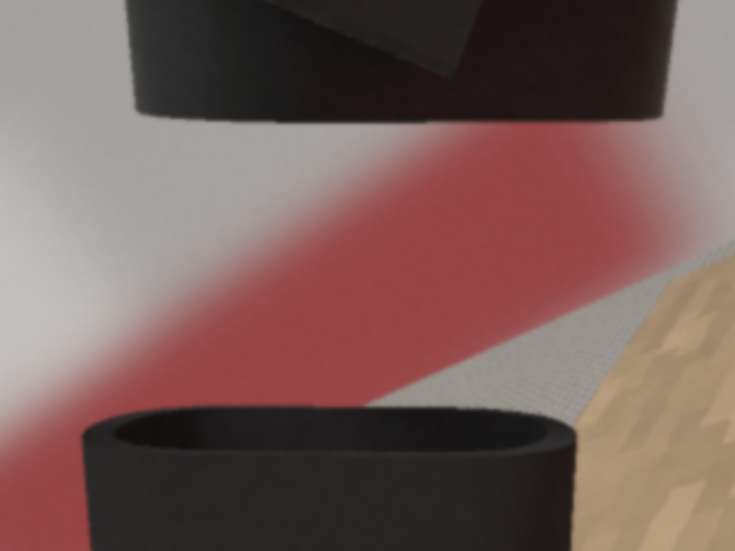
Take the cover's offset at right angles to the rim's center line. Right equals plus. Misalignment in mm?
7.4 mm

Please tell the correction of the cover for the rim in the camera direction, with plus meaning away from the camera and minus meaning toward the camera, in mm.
-10.4 mm

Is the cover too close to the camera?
No.

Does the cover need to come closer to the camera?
Yes.

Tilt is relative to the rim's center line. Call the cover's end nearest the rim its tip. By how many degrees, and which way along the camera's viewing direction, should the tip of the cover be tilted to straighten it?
9.8° toward the camera

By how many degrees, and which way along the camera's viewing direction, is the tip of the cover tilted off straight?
9.8° away from the camera
